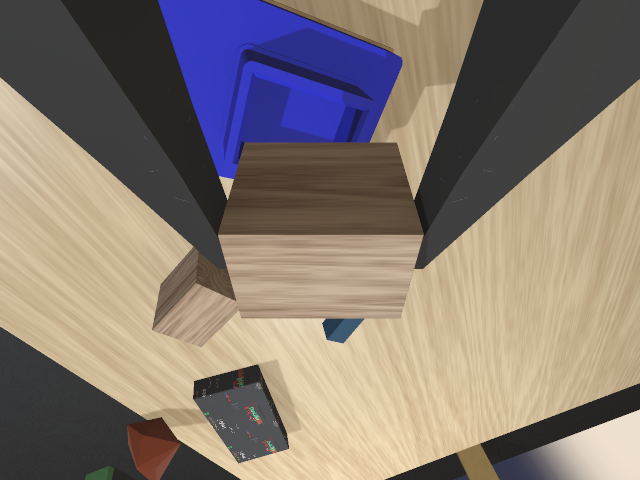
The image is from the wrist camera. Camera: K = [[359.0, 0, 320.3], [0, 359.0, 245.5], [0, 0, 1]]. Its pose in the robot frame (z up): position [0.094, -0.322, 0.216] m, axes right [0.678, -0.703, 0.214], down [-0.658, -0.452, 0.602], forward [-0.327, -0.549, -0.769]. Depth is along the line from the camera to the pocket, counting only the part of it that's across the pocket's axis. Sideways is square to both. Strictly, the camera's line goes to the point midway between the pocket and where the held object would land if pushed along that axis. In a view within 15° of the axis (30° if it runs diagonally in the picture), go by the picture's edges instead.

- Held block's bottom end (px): x=320, y=187
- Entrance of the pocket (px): x=300, y=136
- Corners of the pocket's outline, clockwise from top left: x=256, y=78, x=364, y=112, x=336, y=182, x=237, y=160
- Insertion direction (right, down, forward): [-0.21, -0.60, 0.77]
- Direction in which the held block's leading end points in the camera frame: [0.00, -0.71, 0.70]
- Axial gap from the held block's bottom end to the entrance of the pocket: 47 mm
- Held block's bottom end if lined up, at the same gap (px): x=323, y=184
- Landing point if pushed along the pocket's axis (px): x=299, y=139
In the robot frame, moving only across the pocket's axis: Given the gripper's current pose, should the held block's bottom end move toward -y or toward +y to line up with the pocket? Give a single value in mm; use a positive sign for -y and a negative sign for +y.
0
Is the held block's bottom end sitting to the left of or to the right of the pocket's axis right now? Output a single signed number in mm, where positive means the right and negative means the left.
-1
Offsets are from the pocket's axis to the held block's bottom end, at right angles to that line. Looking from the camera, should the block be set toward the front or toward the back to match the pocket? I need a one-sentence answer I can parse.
It should be set toward the front.
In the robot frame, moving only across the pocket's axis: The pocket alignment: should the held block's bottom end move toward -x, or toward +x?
+x
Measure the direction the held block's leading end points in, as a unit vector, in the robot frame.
[0.24, -0.06, -0.97]
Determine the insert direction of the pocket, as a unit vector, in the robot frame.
[0.00, 0.00, -1.00]
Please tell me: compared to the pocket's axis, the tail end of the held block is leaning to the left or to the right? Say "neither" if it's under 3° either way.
Left
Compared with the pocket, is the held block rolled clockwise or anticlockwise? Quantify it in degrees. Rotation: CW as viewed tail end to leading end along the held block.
Anticlockwise, 20°
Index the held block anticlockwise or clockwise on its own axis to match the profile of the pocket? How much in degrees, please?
Clockwise, 20°
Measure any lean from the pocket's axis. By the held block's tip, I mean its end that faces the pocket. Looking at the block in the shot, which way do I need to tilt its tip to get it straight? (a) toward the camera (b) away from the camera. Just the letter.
b
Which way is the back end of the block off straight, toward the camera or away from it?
Away from the camera, by 2°.
